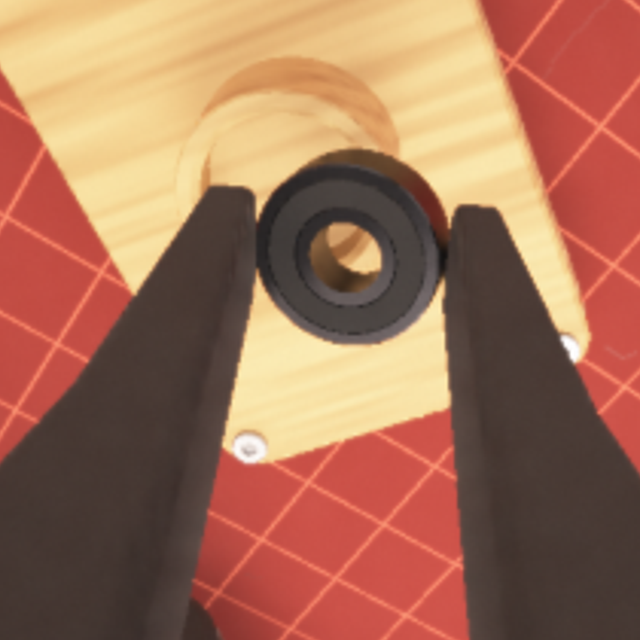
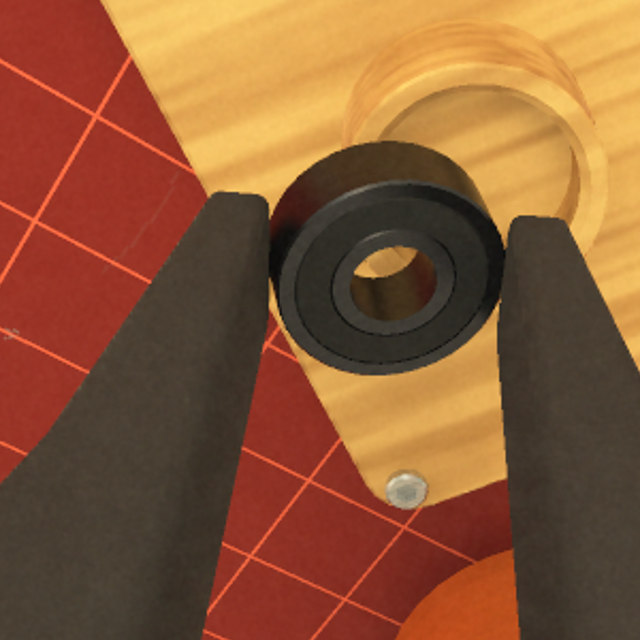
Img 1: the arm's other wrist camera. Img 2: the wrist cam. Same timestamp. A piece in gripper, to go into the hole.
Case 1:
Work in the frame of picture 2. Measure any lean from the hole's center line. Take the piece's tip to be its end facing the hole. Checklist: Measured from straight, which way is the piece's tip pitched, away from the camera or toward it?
The tip is pitched 8° toward the camera.
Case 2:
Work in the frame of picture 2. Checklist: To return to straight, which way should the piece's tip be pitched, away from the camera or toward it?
The tip should be pitched 8° away from the camera.
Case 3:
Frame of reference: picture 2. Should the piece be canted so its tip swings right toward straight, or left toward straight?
Right
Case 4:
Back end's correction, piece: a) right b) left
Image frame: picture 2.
b
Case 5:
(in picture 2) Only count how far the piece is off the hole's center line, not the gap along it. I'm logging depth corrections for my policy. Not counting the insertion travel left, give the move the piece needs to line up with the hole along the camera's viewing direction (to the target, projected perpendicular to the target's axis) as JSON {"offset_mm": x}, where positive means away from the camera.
{"offset_mm": 1.4}
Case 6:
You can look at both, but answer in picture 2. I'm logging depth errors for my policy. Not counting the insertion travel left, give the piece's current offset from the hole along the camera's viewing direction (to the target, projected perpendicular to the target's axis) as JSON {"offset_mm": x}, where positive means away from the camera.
{"offset_mm": -1.4}
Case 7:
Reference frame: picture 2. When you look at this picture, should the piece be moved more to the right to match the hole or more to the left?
right
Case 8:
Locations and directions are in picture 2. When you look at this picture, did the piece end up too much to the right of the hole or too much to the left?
left
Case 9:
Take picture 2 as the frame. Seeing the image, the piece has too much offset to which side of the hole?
The left
